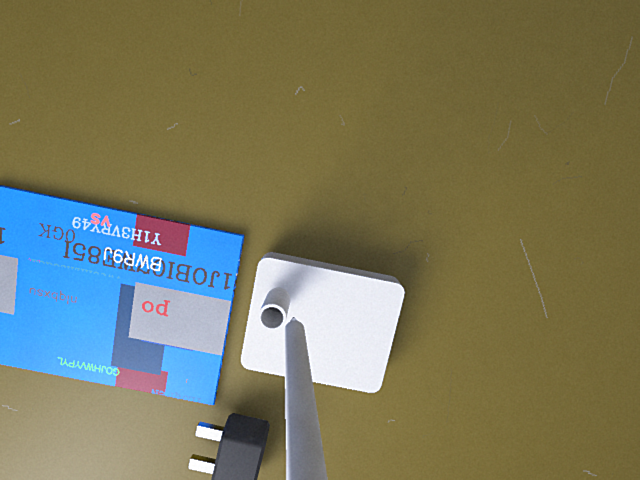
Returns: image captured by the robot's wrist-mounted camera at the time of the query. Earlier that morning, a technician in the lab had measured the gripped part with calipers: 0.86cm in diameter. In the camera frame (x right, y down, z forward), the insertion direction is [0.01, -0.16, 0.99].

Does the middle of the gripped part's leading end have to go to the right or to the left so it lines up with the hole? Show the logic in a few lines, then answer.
Leading end at x=293, y=317, hole at x=272, y=317
Gap along the axis ≈ 0.2 mm
Pushed straight in, it lands at x=293, y=317
Its miss has a component of 20.6 px to the right
Scale that way ≈ 2.16 px/mm
Offset = 20.6 / 2.16 = 9.5 mm
Answer: Left
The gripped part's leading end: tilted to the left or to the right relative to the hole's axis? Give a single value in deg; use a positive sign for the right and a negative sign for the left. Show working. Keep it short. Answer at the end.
Leading end at x=293, y=317
50 mm back along its center line: x=298, y=375
If it were straight, that would be at x=282, y=376
The difference has a component of 15.2 px to the right
At about 3.05 px/mm, that's 15.2 / 3.05 = 5.0 mm
Its back end leans asin(5.0 / 50) = 6° that way, so its leading end points to the left
Answer: -6
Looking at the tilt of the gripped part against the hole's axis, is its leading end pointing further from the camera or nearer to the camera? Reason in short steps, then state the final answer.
Leading end at x=293, y=317
50 mm back along its center line: x=298, y=375
If it were straight, that would be at x=282, y=376
The difference has a component of 4.9 px nearer to the camera
At about 2.83 px/mm, that's 4.9 / 2.83 = 1.7 mm
Its back end leans asin(1.7 / 50) = 2° that way, so its leading end points further from the camera
Answer: Further
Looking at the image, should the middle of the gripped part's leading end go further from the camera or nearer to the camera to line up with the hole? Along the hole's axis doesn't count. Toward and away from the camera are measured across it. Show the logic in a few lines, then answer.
Leading end at x=293, y=317, hole at x=272, y=317
Gap along the axis ≈ 0.2 mm
Pushed straight in, it lands at x=293, y=317
Its miss has a component of 5.7 px nearer to the camera
Scale that way ≈ 2.05 px/mm
Offset = 5.7 / 2.05 = 2.8 mm
Answer: Further
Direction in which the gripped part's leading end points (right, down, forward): [-0.10, -0.15, 0.98]
